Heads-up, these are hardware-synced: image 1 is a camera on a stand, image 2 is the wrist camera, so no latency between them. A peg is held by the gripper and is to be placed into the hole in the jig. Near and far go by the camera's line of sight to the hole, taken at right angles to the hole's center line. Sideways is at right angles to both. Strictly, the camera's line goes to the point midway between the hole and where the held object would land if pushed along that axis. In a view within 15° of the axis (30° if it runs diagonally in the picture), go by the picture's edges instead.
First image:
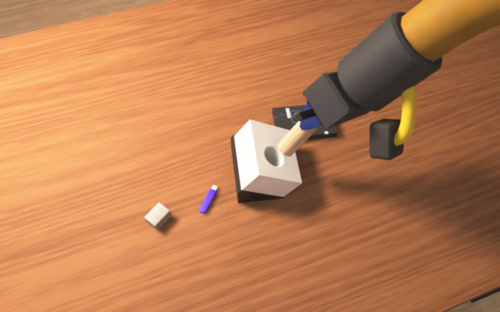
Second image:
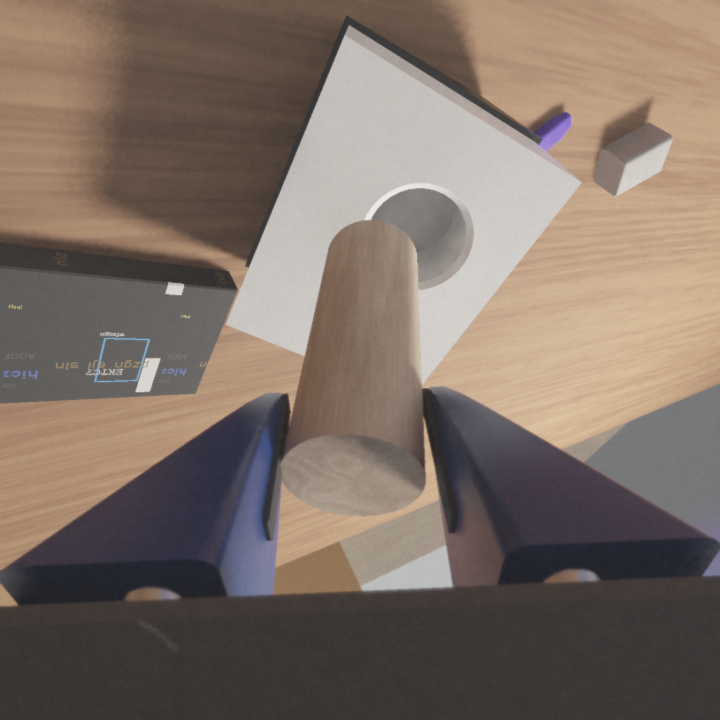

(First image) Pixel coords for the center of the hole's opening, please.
[274, 156]

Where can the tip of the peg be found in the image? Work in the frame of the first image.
[285, 149]

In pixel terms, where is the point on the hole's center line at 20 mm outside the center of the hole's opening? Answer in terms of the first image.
[282, 148]

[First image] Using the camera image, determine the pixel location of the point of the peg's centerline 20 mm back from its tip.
[294, 139]

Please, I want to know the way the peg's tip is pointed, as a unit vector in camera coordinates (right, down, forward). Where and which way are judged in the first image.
[-0.51, 0.59, 0.62]

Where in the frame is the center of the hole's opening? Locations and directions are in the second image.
[416, 240]

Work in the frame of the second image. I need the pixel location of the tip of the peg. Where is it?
[371, 261]

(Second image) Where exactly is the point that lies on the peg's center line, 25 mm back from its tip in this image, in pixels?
[366, 321]

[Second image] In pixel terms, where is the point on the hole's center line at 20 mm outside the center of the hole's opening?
[423, 273]

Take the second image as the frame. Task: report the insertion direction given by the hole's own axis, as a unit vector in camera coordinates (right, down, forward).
[0.00, -0.61, 0.79]

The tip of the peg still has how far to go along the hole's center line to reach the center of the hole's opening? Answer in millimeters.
11.9 mm

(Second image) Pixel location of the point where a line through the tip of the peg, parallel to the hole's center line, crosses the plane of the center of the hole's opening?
[371, 242]

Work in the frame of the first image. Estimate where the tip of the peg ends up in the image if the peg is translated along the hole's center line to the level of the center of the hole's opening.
[280, 153]

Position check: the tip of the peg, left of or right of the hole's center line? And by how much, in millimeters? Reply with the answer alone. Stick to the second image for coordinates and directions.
12.8 mm left

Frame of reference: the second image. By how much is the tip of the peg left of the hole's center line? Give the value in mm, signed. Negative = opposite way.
+12.8

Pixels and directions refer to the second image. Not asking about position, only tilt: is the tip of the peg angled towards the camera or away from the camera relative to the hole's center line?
towards

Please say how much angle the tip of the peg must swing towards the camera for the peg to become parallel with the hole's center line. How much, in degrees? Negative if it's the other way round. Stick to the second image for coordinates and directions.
-5

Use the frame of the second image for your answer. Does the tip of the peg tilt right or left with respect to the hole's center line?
right

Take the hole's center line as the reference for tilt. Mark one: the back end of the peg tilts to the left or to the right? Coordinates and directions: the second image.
left
